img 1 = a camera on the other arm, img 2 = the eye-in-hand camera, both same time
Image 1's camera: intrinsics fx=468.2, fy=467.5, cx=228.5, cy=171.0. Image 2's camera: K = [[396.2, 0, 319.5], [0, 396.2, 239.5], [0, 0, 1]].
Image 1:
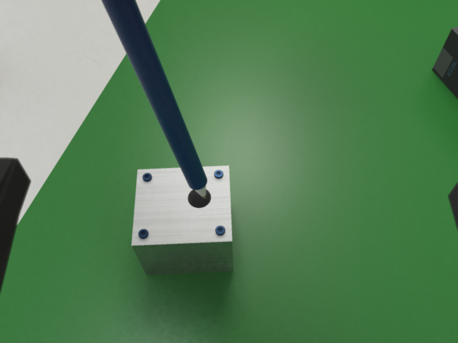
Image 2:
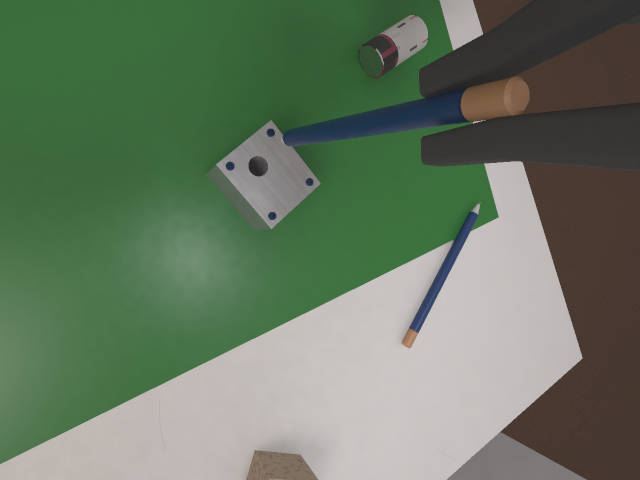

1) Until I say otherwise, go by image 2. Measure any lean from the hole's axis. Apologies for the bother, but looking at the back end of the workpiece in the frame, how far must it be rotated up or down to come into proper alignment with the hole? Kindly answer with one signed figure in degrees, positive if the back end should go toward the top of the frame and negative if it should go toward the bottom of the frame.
+8.2°

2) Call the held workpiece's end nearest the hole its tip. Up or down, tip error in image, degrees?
Up 8.2°

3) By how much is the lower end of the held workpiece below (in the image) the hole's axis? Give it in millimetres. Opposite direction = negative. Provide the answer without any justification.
-11.1

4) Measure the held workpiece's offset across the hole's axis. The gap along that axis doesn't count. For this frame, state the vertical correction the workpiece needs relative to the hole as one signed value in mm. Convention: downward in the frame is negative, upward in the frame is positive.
-11.1 mm

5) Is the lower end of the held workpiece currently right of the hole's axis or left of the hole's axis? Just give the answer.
right

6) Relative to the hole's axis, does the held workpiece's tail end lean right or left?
right

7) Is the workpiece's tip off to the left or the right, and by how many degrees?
The left, 4.1°
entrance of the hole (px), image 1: (199, 197)
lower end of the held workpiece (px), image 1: (204, 197)
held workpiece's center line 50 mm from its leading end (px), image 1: (174, 128)
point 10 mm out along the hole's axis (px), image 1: (197, 187)
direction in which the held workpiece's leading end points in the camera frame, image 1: [0.18, 0.55, 0.81]
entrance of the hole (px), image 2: (258, 166)
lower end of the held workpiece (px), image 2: (280, 140)
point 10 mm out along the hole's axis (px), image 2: (263, 163)
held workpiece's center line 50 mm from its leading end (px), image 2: (324, 131)
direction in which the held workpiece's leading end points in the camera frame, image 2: [-0.46, -0.15, 0.87]
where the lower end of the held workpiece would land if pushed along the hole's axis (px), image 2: (268, 148)
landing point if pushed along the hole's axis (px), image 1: (207, 219)
